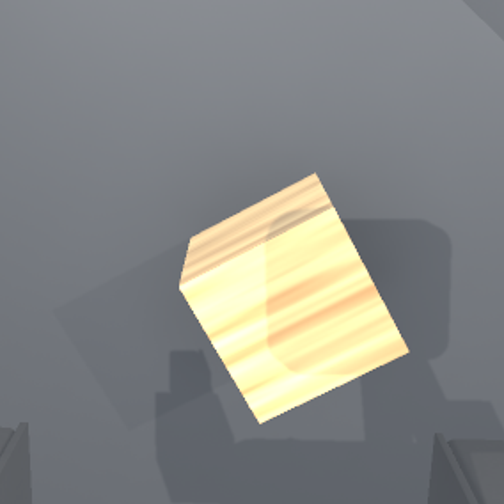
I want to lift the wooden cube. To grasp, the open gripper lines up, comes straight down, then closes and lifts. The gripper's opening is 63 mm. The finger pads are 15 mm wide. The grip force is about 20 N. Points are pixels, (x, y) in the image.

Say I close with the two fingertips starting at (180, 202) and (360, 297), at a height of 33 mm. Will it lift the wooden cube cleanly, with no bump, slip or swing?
No
